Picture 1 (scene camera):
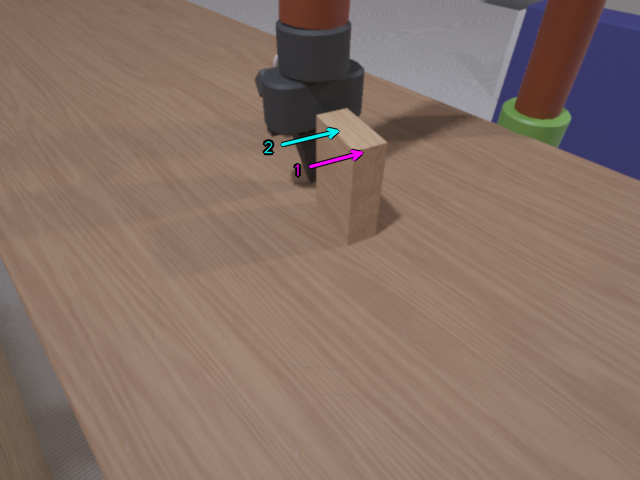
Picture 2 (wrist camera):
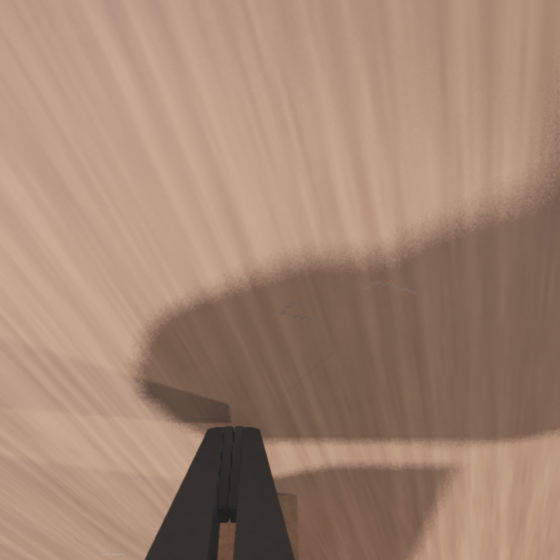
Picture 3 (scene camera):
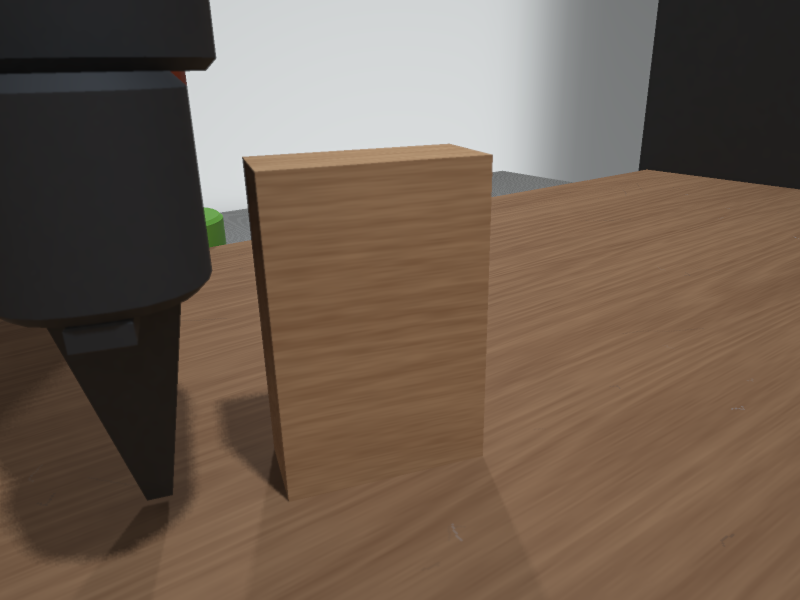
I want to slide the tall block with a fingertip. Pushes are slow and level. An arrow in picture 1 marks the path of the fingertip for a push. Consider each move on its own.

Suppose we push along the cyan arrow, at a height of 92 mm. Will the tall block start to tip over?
Yes.

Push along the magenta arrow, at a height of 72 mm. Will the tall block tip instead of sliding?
Yes.
